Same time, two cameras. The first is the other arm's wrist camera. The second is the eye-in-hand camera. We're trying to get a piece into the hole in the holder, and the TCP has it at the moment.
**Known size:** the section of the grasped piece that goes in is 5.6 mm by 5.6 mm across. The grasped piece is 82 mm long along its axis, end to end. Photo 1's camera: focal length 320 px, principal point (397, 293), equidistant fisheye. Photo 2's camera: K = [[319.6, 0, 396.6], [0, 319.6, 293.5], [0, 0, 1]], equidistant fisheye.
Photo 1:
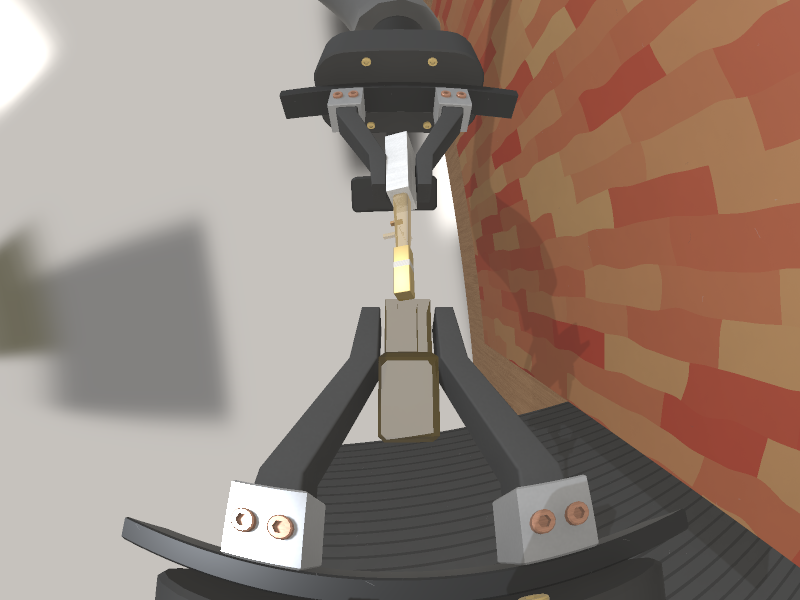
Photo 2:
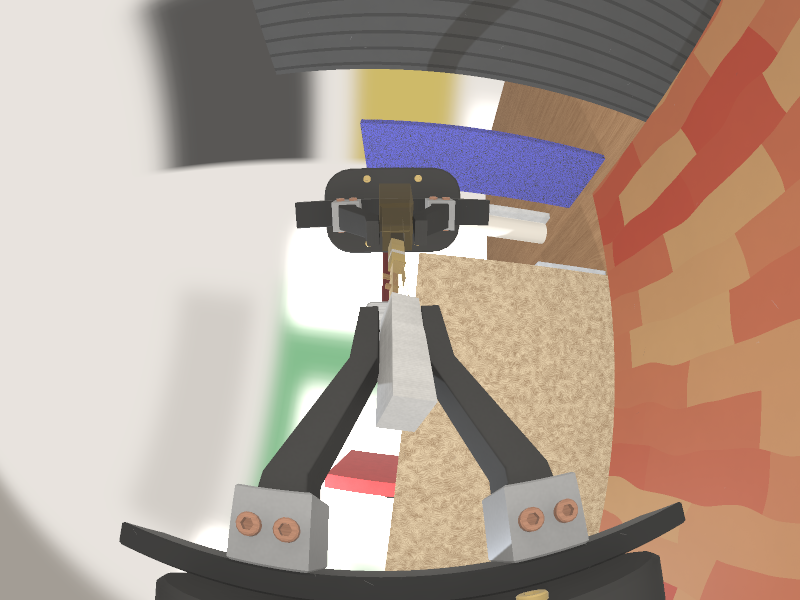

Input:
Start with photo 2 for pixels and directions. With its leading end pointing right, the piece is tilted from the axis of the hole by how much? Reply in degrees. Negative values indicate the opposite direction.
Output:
0.0

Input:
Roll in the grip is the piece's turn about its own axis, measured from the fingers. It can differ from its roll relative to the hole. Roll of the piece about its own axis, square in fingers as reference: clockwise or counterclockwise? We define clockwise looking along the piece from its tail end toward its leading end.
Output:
Clockwise

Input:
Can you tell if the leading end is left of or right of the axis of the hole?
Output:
Left

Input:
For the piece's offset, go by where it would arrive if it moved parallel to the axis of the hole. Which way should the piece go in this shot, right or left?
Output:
It should go right.

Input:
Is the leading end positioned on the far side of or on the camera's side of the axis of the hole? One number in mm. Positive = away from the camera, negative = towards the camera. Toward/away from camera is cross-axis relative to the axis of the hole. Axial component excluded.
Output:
+0.8

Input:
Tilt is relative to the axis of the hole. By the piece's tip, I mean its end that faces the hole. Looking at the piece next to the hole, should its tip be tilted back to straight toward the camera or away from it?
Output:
Its tip should be tilted back toward the camera.

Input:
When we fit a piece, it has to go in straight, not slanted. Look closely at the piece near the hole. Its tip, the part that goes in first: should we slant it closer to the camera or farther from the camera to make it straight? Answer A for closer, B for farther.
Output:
A
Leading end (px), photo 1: (404, 296)
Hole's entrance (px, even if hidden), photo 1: (407, 306)
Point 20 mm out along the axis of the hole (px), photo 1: (406, 250)
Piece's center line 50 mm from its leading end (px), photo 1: (401, 188)
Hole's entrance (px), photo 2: (397, 238)
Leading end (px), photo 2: (395, 244)
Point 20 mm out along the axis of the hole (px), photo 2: (399, 268)
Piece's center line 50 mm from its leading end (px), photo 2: (400, 324)
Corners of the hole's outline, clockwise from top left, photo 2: (390, 233), (404, 233), (404, 244), (390, 244)
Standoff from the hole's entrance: 3.2 mm
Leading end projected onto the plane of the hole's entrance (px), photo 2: (395, 240)
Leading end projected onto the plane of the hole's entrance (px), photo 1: (404, 305)

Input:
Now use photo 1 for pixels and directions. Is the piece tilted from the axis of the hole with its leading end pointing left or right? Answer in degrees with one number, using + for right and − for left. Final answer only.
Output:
+0.7

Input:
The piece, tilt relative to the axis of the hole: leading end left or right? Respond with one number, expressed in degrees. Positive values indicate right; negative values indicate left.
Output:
+0.7
